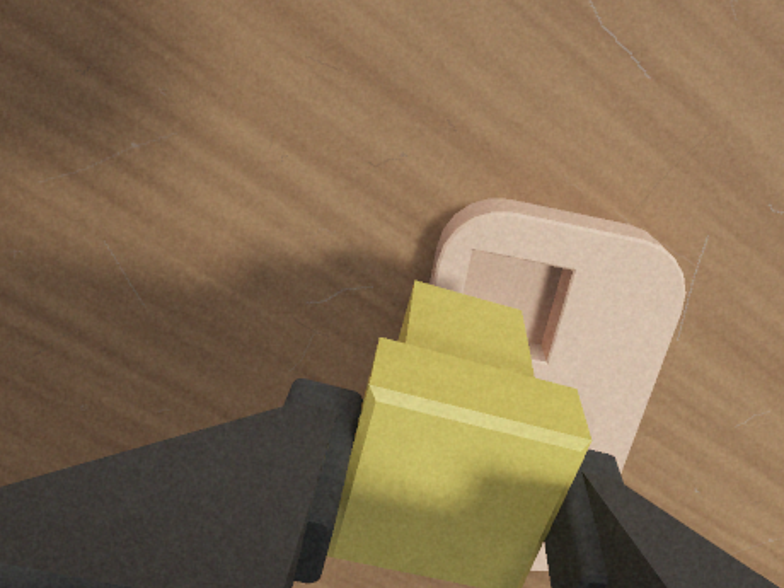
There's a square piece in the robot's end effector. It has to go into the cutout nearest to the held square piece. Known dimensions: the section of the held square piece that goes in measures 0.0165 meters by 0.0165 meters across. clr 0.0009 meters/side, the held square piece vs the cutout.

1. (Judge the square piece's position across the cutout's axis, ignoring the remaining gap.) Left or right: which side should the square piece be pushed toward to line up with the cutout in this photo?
right

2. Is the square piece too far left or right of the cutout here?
left

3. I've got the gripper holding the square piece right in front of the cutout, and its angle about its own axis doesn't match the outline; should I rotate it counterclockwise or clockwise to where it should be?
Rotate it 5° counterclockwise.

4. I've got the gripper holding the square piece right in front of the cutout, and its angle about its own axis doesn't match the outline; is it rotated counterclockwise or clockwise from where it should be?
It's rotated 5° clockwise from where it should be.

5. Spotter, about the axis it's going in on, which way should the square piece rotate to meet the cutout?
Counterclockwise

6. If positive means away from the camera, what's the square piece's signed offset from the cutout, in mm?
-3.8 mm

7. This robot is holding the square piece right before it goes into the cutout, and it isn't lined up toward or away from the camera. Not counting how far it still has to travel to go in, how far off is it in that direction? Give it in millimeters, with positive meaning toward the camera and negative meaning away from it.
+3.8 mm

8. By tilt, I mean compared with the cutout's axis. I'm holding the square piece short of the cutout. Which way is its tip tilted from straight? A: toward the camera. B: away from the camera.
A

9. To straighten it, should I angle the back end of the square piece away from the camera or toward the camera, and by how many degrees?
Toward the camera, 2 degrees

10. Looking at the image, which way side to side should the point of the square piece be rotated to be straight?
Left

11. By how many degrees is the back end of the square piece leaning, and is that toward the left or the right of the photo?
2°, toward the left.
